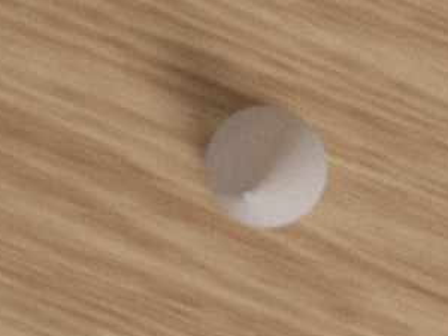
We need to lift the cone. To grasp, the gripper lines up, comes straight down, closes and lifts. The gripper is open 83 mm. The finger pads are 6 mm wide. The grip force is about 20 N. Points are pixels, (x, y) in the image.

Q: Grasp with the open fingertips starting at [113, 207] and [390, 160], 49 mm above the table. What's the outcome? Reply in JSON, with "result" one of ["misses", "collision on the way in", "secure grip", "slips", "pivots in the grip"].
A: {"result": "secure grip"}
